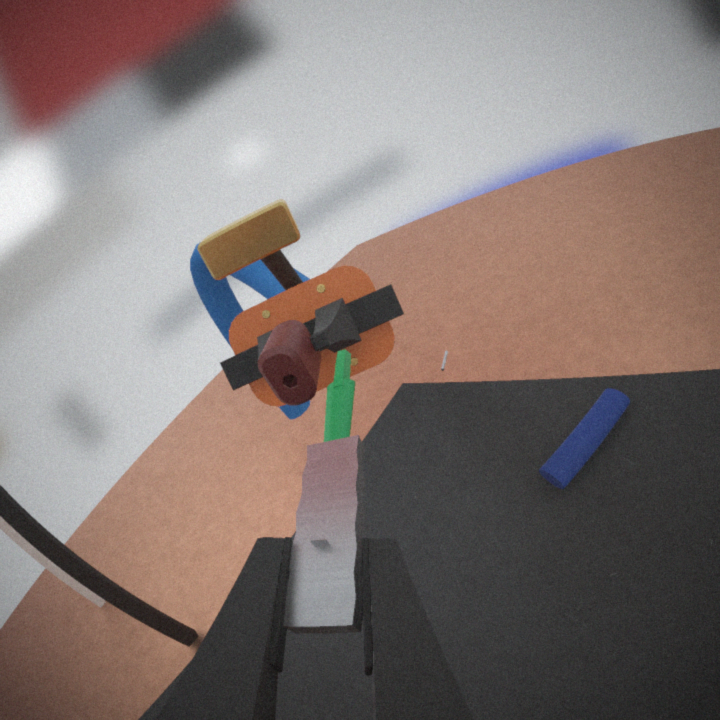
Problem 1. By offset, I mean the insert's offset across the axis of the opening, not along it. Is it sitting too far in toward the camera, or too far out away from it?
Too far in toward the camera

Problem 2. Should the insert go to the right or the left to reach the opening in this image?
The left

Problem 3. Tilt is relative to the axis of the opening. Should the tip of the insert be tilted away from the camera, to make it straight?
Yes

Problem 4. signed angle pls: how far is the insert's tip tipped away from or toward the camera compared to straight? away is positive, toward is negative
-5°

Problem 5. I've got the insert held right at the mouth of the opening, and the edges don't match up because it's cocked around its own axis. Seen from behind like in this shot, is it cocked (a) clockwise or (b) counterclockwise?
a

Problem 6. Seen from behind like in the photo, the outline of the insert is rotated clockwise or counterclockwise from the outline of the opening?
clockwise

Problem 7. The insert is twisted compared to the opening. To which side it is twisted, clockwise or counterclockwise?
Clockwise
